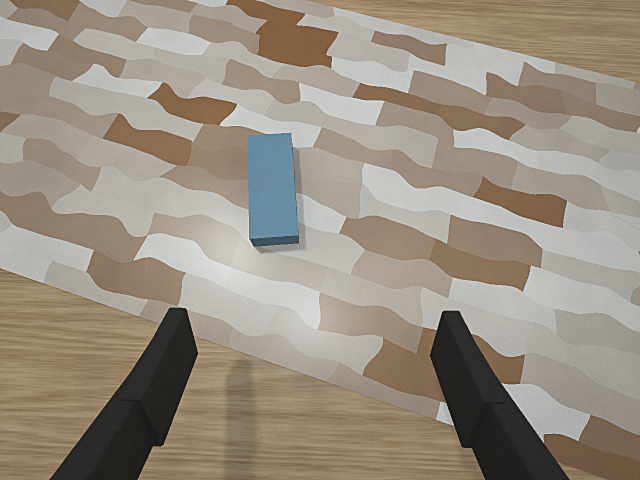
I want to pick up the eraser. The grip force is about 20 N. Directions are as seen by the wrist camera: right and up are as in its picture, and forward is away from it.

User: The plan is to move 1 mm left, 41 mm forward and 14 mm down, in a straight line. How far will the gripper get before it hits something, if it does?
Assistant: About 31 mm

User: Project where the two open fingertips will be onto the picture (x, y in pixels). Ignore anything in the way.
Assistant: [224, 336] and [404, 337]

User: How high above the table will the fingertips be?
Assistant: -4 mm

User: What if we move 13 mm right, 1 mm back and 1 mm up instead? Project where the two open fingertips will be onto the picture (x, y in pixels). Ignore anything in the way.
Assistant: [227, 328] and [471, 331]
